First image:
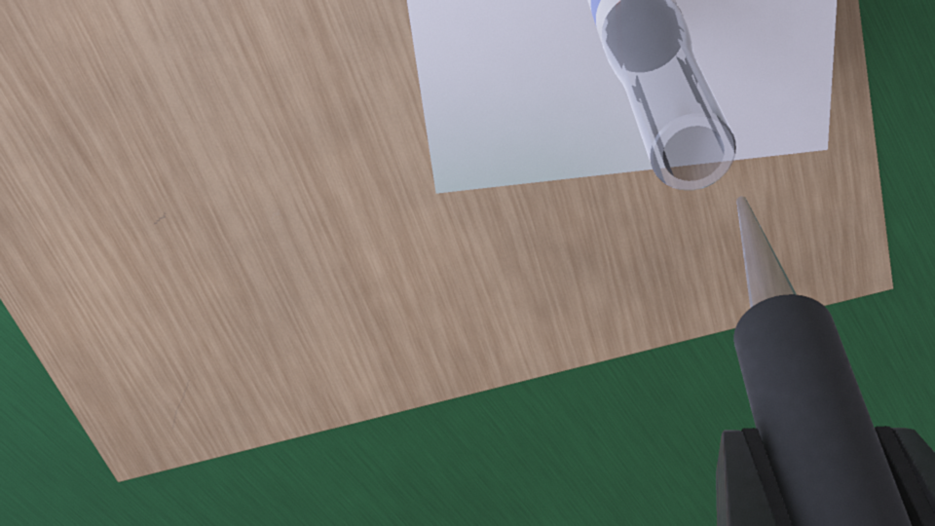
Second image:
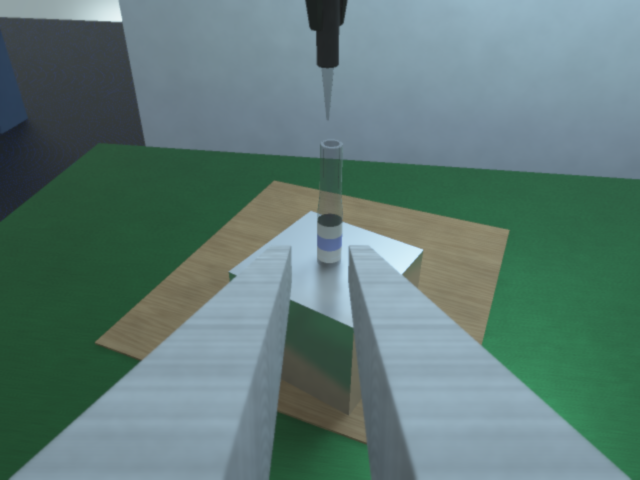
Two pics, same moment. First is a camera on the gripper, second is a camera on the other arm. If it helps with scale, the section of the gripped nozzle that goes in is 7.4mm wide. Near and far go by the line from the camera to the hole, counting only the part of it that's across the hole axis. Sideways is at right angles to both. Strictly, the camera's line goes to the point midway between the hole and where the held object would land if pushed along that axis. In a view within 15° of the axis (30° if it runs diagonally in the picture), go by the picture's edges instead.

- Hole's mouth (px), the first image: (693, 153)
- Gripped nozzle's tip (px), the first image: (741, 200)
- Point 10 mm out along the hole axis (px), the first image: (705, 182)
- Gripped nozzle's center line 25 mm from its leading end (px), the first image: (773, 299)
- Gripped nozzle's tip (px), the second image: (327, 120)
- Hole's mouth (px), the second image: (331, 143)
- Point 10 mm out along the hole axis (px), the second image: (331, 128)
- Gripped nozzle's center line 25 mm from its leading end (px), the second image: (327, 77)
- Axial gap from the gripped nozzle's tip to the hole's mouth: 16.2 mm
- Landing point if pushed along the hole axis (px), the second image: (327, 145)
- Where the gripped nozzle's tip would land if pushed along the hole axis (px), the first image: (719, 152)
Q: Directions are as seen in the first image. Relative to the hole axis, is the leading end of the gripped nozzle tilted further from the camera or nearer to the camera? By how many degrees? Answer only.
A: 2° nearer
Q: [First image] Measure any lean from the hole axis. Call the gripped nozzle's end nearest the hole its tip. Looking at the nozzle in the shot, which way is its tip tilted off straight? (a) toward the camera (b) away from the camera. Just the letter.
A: a
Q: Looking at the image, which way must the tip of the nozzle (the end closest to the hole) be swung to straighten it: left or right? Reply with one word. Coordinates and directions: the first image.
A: left
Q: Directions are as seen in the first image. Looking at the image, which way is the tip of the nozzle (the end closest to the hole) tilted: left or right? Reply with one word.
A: right
